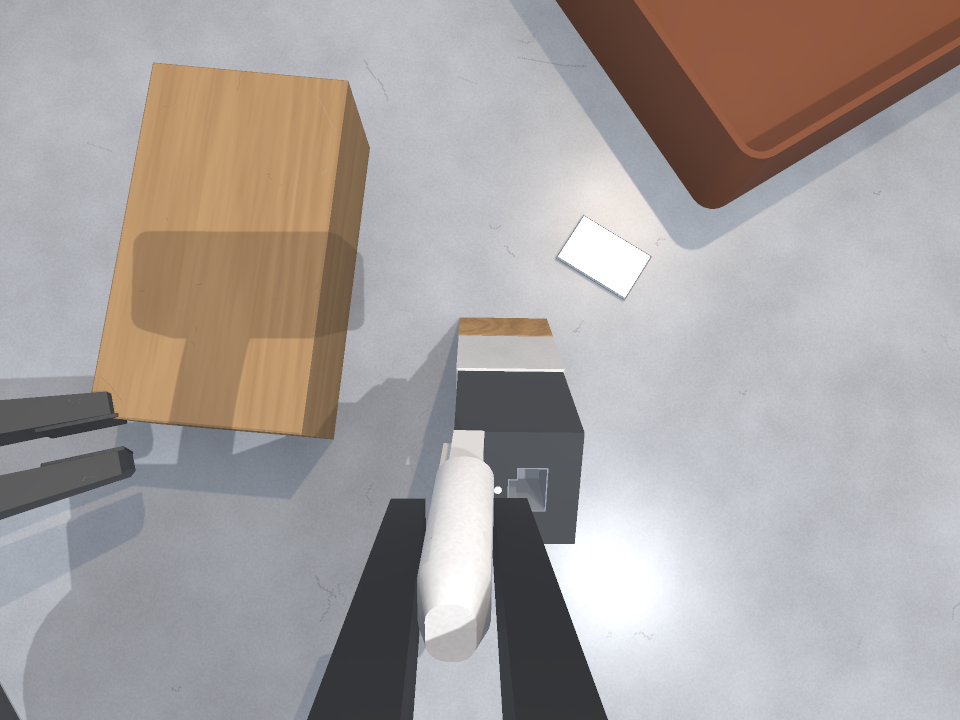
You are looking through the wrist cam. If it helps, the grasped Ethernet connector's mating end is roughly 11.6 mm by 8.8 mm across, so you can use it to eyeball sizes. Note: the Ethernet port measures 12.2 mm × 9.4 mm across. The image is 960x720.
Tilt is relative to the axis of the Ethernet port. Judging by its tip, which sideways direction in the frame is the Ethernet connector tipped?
Right

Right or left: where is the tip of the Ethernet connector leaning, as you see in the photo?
right

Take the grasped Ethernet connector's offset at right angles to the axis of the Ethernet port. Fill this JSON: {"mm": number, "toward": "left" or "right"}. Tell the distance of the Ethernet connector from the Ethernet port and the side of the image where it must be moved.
{"mm": 14.0, "toward": "right"}

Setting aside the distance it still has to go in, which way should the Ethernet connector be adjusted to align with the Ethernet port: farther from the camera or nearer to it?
Farther

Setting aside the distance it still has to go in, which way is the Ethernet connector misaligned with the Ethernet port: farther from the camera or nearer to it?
Nearer
